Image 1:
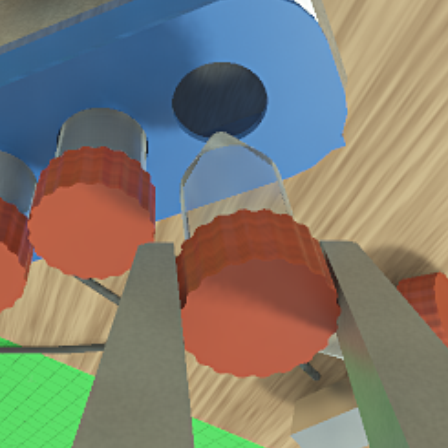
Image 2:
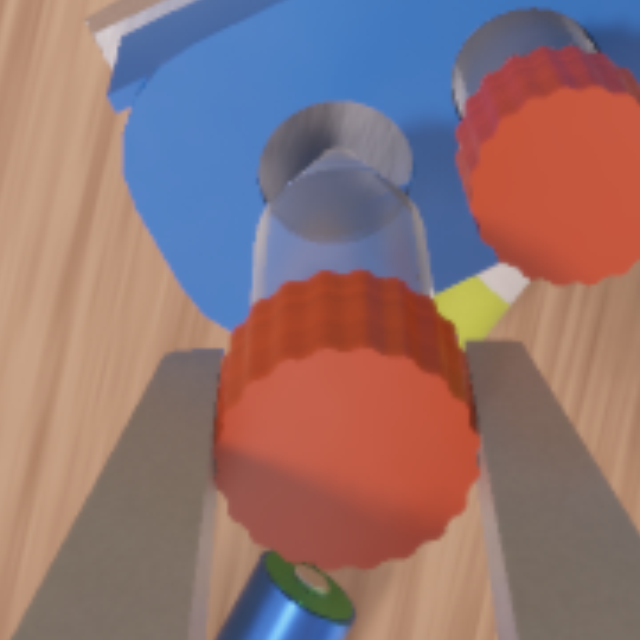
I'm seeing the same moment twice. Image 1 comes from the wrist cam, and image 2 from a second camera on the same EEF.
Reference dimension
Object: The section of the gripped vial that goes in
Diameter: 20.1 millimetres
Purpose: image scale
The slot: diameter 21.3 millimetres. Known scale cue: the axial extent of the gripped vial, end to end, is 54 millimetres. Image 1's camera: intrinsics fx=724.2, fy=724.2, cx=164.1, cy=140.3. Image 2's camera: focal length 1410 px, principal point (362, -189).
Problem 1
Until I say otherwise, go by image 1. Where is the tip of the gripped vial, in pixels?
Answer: (220, 141)
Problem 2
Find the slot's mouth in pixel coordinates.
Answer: (219, 104)
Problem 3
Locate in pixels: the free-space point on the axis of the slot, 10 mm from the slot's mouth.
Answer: (222, 129)
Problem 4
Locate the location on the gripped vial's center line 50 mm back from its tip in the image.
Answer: (255, 304)
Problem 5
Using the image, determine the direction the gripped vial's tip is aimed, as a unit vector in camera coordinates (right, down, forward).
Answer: [-0.04, -0.51, 0.86]
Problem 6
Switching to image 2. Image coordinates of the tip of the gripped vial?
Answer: (338, 164)
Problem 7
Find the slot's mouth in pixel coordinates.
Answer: (336, 173)
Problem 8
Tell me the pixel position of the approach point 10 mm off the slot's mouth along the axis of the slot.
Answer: (340, 209)
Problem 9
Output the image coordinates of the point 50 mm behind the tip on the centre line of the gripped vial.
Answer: (346, 433)
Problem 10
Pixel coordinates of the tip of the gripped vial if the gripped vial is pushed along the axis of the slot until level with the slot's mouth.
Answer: (335, 139)
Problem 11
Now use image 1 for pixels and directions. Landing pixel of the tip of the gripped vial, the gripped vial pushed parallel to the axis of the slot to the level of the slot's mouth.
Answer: (218, 123)
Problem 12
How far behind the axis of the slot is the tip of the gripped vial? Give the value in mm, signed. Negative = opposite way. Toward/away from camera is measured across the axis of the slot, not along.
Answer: +5.0
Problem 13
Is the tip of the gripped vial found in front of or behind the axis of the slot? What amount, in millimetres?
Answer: Behind, 5.0 mm
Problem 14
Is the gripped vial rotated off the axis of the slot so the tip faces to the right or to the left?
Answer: Left
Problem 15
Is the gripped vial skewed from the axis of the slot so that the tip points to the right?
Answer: No
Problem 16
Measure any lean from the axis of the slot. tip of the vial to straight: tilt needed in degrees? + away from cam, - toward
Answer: -3°
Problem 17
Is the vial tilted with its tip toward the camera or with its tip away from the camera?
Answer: It's tilted 3° with its tip away from the camera.
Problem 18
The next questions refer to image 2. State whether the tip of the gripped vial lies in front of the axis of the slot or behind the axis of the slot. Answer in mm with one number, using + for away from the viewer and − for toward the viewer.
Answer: -5.0
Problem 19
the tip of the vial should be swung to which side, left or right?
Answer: left
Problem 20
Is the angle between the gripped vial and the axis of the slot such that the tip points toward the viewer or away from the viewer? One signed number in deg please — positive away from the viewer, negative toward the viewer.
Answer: -3
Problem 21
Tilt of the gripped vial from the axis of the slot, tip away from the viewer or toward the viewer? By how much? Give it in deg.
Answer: Toward, 3 degrees
